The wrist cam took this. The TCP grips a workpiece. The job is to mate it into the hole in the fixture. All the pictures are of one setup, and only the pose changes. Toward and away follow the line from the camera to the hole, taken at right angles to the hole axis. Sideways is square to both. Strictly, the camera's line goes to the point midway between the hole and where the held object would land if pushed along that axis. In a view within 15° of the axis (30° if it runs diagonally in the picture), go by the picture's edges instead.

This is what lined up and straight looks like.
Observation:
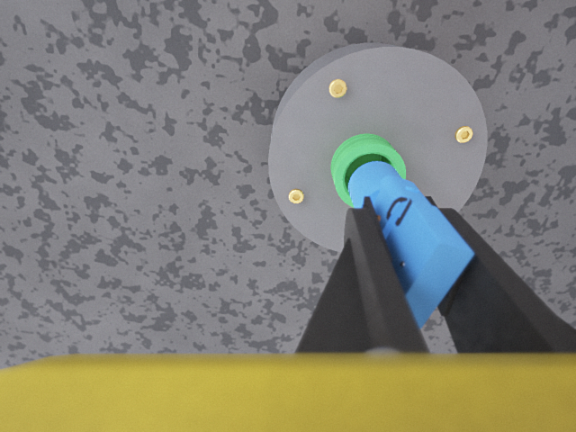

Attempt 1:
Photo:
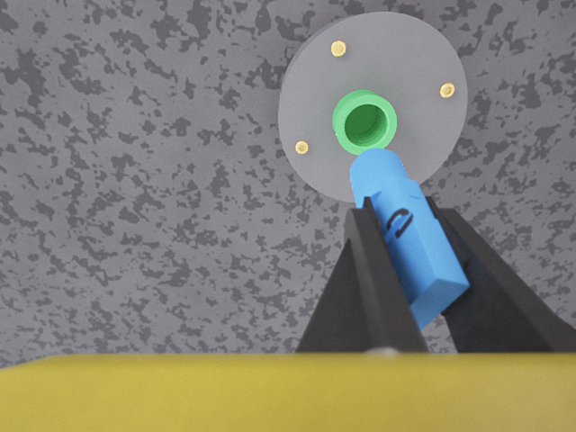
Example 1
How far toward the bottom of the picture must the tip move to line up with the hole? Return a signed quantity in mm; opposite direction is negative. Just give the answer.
-4.4
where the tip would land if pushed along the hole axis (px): (356, 138)
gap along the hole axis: 30.1 mm

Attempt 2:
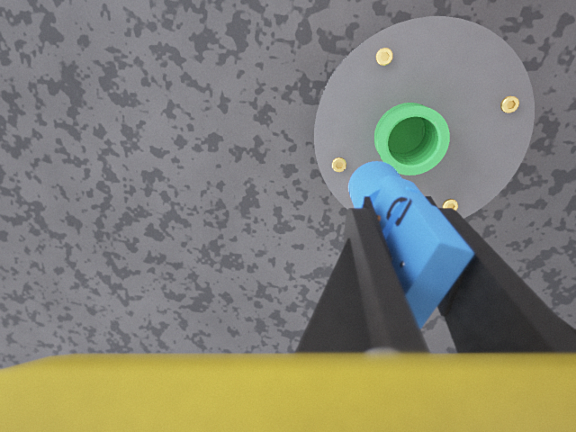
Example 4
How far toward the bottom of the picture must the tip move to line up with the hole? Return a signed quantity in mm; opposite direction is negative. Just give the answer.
-10.4
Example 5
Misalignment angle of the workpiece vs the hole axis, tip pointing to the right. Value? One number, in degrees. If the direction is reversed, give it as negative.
-6
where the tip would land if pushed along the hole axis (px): (368, 171)
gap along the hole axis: 11.7 mm
